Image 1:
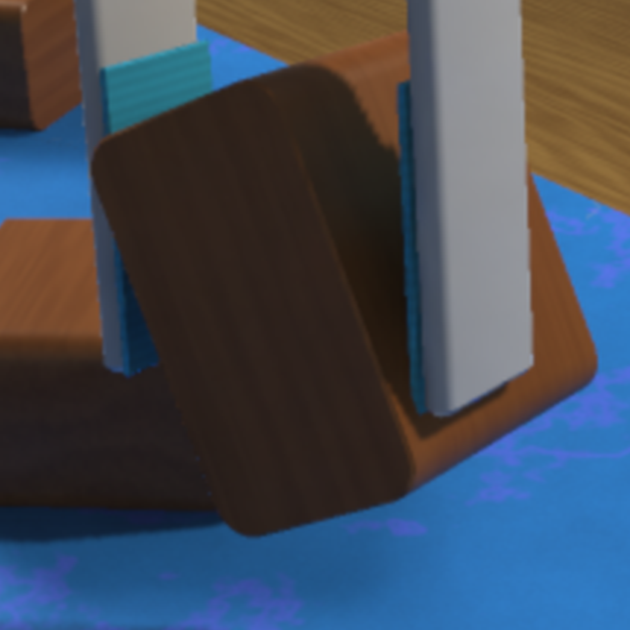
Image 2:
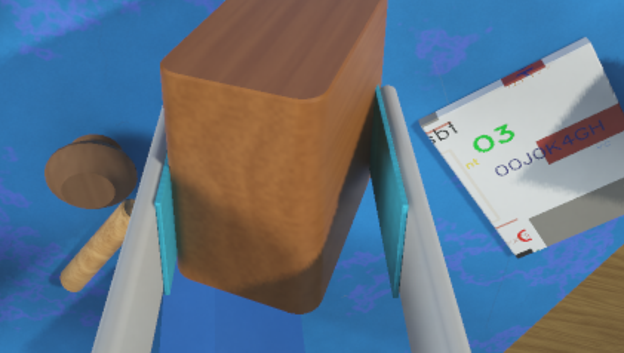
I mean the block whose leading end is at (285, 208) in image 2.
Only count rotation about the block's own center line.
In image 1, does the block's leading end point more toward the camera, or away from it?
Toward
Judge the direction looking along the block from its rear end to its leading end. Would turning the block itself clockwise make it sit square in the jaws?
No
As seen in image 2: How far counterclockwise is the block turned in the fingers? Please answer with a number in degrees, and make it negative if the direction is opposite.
-20.7
